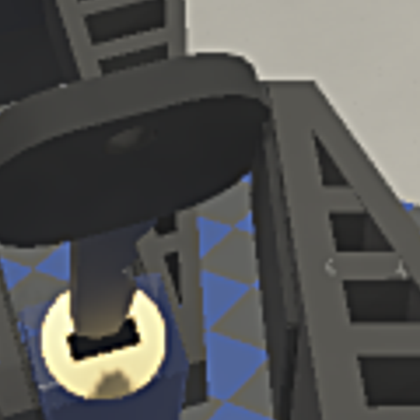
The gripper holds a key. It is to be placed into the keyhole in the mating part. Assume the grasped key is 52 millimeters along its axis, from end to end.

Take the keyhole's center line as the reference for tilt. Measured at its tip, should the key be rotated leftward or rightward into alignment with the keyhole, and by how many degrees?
Rightward, 2°

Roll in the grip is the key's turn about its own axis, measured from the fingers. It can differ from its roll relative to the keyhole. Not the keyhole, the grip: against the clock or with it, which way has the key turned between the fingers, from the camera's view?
against

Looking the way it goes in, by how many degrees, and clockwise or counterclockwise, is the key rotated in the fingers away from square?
It's rotated 17° counterclockwise away from square.

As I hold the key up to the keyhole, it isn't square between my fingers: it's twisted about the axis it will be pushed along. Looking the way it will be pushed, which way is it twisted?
Counterclockwise
